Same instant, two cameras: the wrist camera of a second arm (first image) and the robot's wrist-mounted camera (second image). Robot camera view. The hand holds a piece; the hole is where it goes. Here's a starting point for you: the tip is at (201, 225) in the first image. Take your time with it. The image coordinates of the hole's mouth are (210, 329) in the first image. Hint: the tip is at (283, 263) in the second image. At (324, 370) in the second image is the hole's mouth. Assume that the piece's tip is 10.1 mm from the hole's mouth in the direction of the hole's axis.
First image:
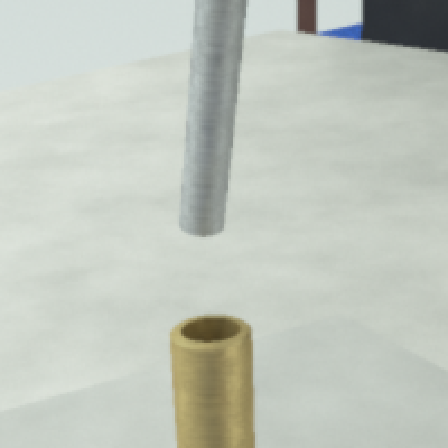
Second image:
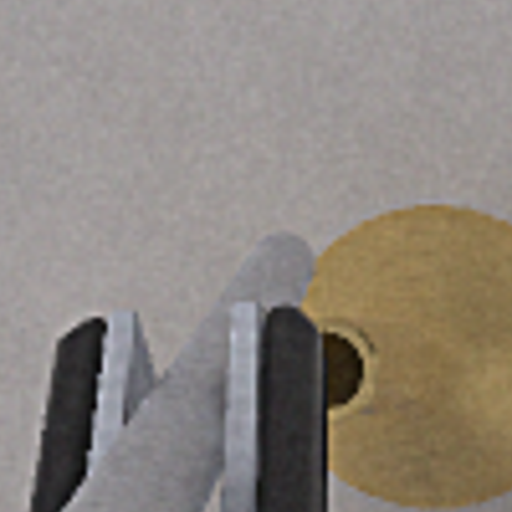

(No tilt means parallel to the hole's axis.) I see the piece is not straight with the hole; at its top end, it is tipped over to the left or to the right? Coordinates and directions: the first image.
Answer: It is tipped to the right.
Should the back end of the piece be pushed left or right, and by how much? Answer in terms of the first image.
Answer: Left, 7°
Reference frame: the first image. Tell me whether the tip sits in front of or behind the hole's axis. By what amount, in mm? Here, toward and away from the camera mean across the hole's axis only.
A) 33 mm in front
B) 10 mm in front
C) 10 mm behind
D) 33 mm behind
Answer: C
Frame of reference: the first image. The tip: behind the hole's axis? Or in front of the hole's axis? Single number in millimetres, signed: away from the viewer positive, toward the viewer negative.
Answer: +10
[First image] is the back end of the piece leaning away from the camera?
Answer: no
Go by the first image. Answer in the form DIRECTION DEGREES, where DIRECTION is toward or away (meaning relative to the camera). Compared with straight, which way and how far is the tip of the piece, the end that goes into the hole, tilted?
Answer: away 12
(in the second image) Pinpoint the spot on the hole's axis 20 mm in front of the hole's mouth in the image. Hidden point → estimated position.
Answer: (271, 376)
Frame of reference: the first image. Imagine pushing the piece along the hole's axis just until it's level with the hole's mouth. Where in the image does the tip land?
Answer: (205, 299)
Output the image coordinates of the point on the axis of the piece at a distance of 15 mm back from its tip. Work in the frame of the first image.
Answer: (211, 112)
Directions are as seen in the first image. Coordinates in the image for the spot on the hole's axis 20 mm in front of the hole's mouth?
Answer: (203, 168)
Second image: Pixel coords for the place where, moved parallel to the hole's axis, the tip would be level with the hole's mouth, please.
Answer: (308, 267)
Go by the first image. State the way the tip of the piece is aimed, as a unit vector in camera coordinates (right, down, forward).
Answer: [0.02, 0.75, 0.66]
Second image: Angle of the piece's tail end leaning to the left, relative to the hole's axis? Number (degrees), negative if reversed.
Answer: -8
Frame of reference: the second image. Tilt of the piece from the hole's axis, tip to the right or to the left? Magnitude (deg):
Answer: 8 deg left
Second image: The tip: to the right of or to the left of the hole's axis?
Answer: Left
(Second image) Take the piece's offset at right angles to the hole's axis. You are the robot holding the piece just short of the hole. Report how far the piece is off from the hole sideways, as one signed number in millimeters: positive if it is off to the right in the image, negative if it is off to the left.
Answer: -1 mm
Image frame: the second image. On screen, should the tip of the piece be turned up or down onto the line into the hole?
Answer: down
